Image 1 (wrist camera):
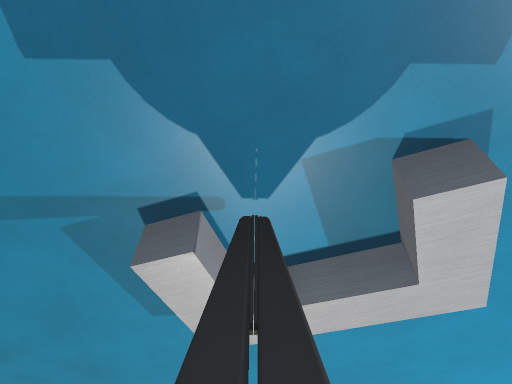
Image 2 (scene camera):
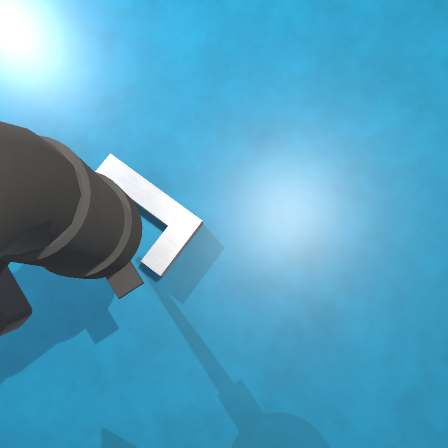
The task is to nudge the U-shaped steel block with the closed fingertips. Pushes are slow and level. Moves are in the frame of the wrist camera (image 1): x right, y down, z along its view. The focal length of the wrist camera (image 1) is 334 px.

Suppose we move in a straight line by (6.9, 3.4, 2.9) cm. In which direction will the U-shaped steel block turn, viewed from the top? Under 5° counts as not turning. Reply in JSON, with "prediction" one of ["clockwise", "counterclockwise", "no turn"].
{"prediction": "clockwise"}
